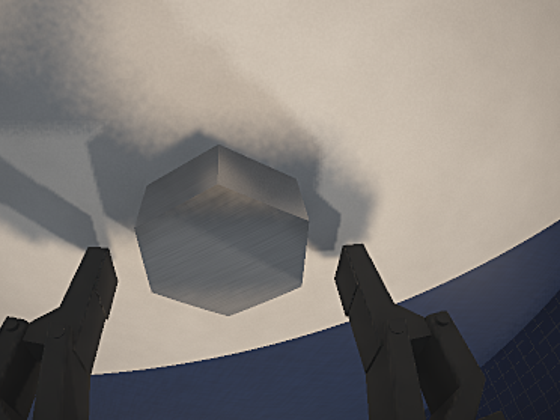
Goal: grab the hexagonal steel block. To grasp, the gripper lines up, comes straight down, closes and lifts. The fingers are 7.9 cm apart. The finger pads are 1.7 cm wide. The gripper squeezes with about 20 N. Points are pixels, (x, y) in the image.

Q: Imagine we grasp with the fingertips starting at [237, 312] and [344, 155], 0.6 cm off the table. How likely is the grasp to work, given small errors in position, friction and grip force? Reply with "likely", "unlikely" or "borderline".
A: borderline
